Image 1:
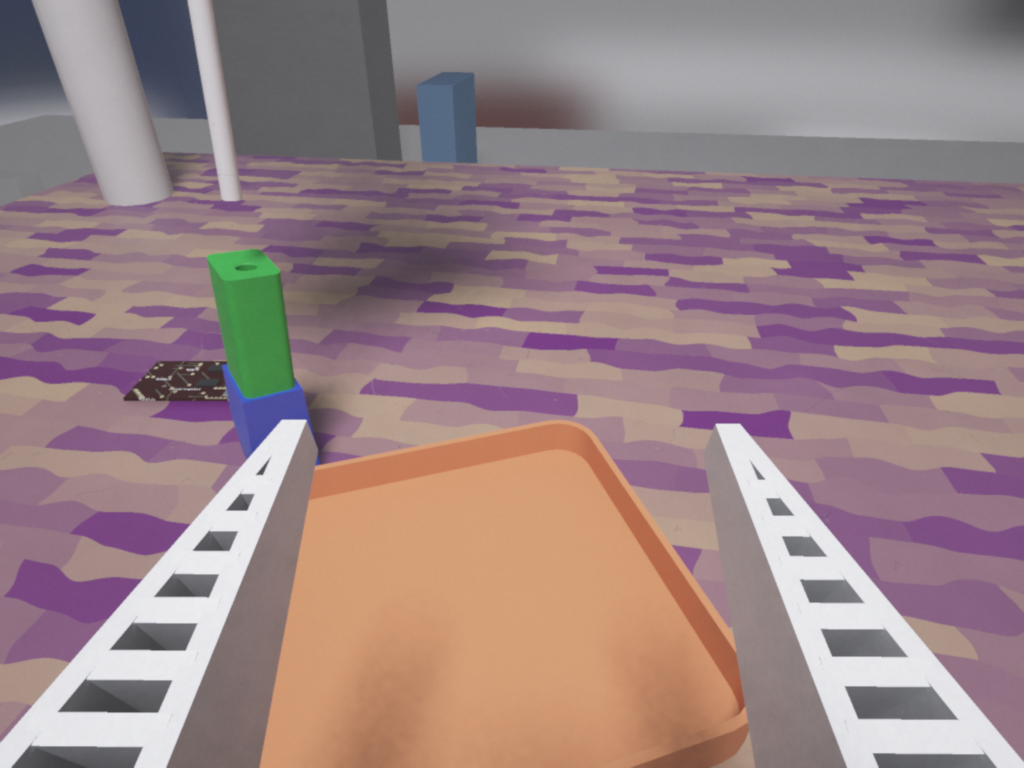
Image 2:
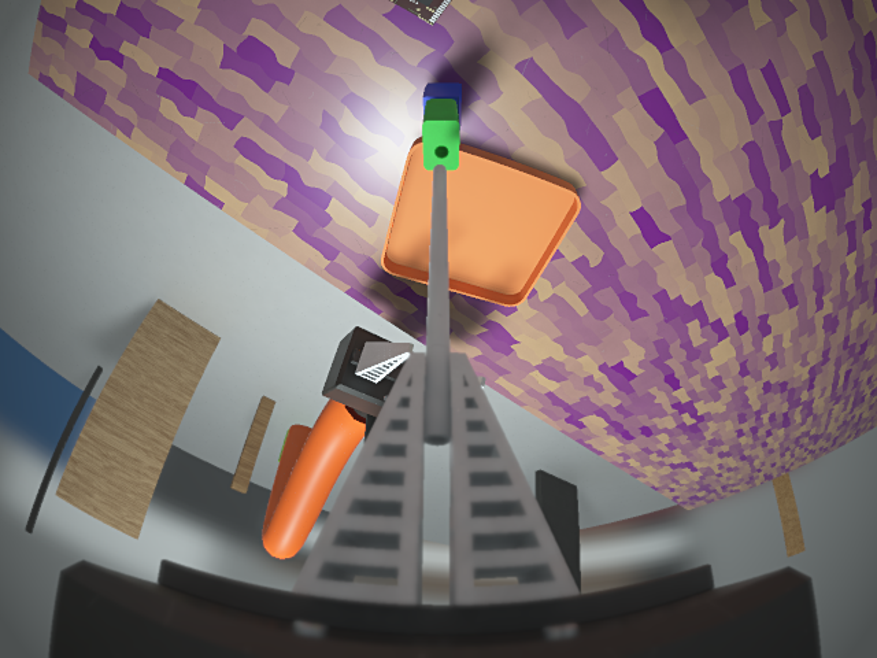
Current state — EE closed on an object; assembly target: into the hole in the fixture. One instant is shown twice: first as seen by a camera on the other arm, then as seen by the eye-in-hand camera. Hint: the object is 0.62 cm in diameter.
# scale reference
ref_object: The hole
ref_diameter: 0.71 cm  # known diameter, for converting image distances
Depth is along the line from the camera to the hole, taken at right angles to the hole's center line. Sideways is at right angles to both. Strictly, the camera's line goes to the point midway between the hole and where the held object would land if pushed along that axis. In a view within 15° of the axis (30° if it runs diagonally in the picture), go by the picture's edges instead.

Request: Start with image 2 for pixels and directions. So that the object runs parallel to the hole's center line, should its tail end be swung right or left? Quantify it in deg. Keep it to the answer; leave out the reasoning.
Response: 0°
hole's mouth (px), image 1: [246, 266]
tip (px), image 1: [232, 198]
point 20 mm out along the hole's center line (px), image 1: [237, 208]
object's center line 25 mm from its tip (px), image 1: [218, 116]
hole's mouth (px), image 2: [441, 152]
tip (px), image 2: [439, 170]
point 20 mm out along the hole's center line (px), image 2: [441, 167]
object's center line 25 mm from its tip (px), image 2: [439, 195]
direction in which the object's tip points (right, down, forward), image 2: [0.01, -0.75, 0.66]
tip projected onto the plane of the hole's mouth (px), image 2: [439, 151]
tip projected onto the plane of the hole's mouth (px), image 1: [243, 267]

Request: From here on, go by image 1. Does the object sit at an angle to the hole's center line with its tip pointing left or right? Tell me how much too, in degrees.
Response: 0°
